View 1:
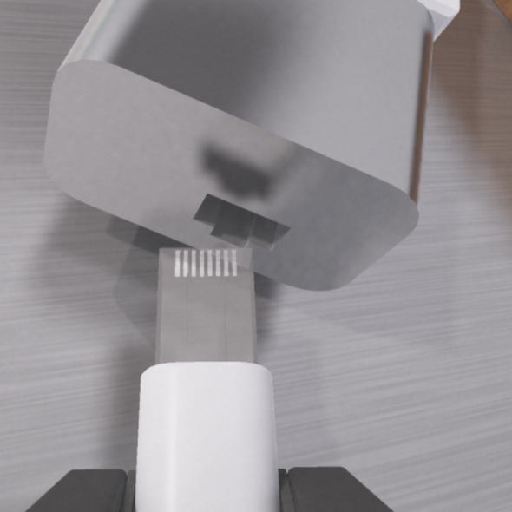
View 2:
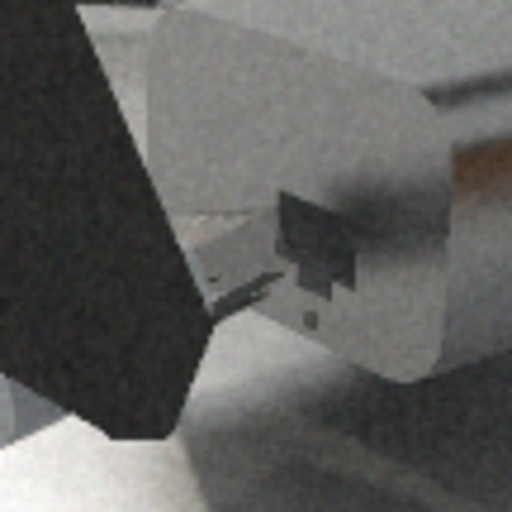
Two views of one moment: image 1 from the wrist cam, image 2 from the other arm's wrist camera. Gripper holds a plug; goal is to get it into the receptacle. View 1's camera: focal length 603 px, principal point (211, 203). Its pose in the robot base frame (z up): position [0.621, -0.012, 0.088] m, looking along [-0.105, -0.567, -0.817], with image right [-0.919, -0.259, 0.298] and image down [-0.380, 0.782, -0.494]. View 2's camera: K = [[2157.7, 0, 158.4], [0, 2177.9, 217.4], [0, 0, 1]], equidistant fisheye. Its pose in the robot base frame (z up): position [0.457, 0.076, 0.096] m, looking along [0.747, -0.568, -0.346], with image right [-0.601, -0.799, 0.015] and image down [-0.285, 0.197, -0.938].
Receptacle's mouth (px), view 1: (240, 223)
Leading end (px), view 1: (205, 257)
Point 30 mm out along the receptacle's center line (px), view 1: (176, 442)
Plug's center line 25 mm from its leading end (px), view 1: (207, 466)
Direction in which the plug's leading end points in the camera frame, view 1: [-0.01, -0.86, 0.50]
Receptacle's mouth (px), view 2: (315, 239)
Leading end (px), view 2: (238, 241)
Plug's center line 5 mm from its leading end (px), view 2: (209, 256)
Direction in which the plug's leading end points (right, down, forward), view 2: [0.59, -0.28, 0.75]
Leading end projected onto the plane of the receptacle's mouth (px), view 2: (295, 226)
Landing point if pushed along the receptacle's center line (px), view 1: (220, 213)

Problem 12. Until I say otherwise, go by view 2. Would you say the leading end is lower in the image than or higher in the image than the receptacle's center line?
Higher

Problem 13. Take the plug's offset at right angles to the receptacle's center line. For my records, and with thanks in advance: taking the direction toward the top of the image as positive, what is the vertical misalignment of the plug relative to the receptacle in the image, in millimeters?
+2 mm

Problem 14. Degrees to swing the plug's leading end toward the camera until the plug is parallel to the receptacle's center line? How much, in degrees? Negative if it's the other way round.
15

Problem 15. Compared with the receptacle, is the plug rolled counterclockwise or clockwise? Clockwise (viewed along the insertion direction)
Counterclockwise

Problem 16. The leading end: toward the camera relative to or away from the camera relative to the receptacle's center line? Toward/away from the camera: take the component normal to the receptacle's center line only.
Away

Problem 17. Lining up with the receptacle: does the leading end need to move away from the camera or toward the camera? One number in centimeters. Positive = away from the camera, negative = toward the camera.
-0.3

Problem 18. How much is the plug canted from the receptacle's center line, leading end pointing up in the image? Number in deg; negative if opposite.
8

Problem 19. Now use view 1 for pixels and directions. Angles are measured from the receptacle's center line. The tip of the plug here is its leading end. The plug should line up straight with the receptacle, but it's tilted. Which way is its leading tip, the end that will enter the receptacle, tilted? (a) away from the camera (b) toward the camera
b
